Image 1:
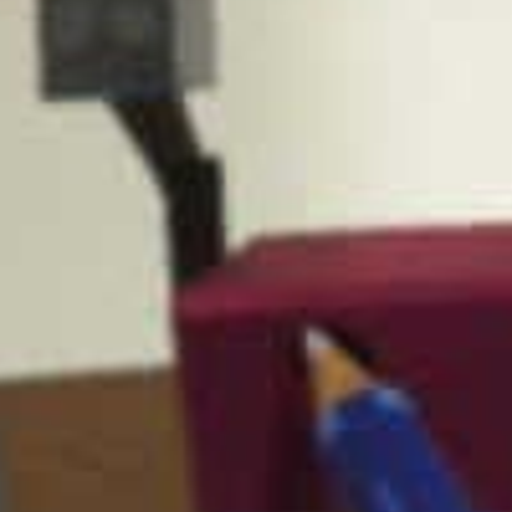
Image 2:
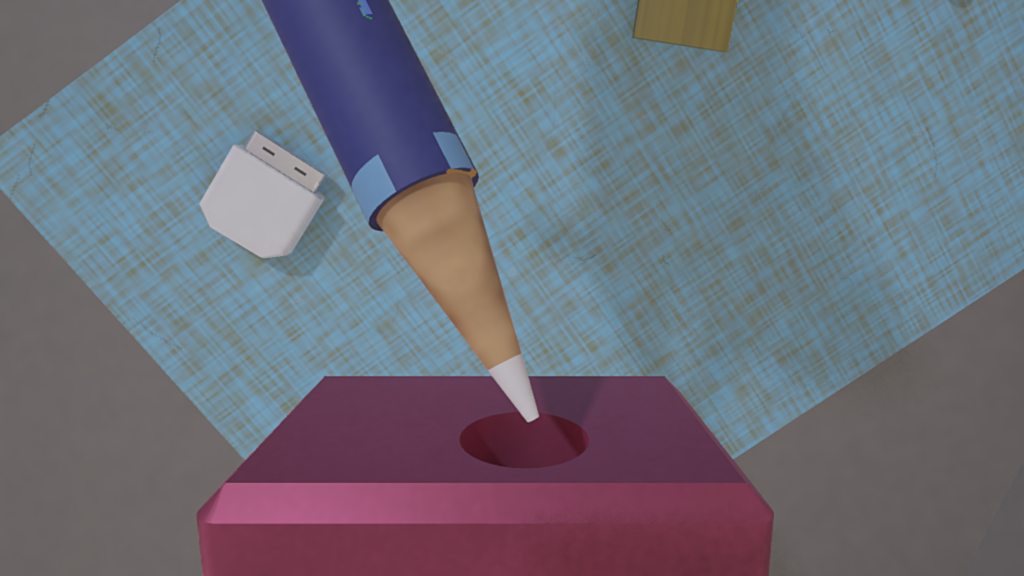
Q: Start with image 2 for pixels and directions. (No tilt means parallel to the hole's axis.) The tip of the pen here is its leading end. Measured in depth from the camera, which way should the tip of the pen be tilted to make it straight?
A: Away from the camera
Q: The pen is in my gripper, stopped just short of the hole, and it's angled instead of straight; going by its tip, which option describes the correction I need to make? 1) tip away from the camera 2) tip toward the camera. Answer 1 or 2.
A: 1
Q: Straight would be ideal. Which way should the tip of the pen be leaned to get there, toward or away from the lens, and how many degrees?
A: Away from the lens, 19°
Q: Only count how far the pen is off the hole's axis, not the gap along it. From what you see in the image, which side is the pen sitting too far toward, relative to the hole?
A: The right
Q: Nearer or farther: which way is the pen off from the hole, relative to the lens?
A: Nearer
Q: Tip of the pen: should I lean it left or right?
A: Left.
